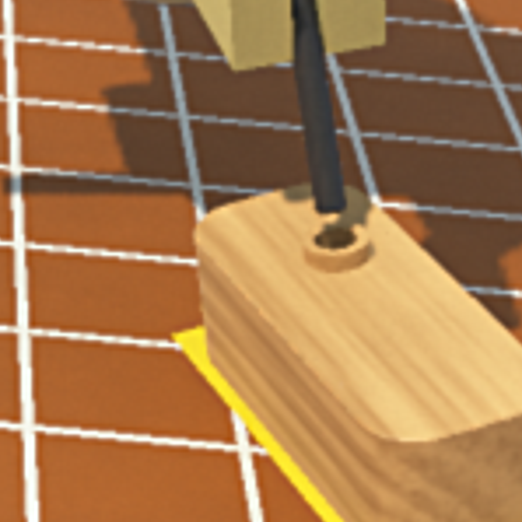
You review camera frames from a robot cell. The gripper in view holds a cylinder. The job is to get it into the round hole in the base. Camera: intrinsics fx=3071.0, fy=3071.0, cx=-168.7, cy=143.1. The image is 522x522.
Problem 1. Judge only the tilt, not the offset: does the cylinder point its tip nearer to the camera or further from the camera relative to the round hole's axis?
Nearer
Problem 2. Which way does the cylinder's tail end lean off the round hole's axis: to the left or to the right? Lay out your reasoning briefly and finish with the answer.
Tip at (331, 213)
20 mm back along its center line: (310, 72)
If it were straight, that would be at (321, 86)
The difference has a component of 9.5 px to the left
At about 7.33 px/mm, that's 9.5 / 7.33 = 1.3 mm
Its tail end leans asin(1.3 / 20) = 4° that way, so its tip points to the right
Answer: Left
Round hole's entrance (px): (335, 238)
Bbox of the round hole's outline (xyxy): [313, 227, 357, 249]
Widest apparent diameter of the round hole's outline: 44 px
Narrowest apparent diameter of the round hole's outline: 22 px
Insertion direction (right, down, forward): [0.15, 0.88, 0.45]
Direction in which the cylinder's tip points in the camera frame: [0.16, 0.98, 0.08]
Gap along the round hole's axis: 3.3 mm
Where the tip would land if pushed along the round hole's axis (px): (333, 233)
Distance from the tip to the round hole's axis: 1.5 mm
